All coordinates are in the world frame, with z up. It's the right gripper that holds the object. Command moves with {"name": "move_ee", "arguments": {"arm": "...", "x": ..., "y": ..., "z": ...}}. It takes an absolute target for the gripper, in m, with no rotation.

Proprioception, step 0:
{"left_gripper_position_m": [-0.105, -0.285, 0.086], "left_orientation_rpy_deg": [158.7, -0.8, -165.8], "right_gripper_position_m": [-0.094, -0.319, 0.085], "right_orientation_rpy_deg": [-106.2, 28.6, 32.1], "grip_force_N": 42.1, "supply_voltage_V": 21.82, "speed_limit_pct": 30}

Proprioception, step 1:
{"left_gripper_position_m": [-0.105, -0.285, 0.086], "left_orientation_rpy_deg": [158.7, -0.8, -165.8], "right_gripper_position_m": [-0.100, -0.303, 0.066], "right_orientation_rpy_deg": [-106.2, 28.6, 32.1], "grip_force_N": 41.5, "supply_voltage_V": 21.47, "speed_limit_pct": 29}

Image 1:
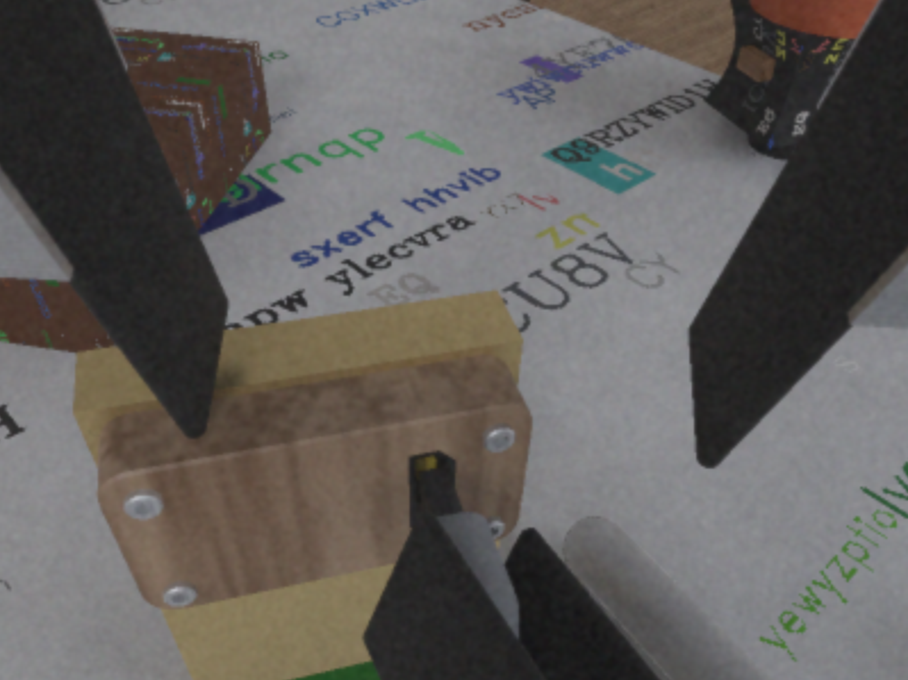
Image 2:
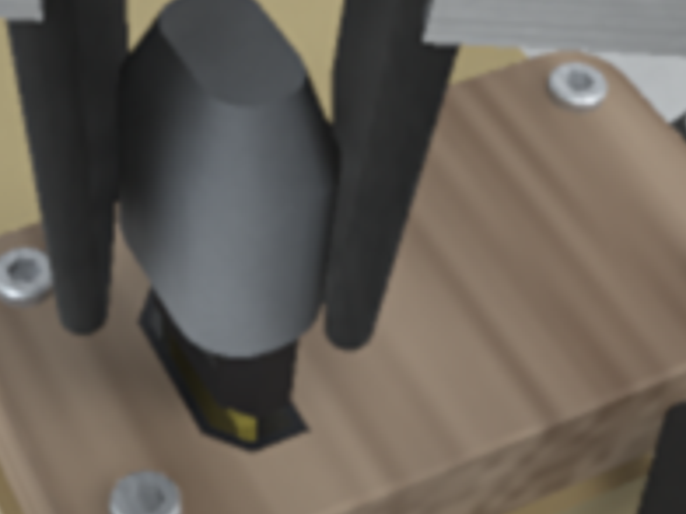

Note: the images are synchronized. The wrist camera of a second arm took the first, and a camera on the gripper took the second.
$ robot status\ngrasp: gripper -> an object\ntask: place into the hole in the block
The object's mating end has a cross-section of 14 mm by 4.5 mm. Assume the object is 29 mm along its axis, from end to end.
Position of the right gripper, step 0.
[-0.094, -0.319, 0.085]
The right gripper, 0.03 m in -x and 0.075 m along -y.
{"name": "move_ee", "arguments": {"arm": "right", "x": -0.130, "y": -0.378, "z": 0.066}}
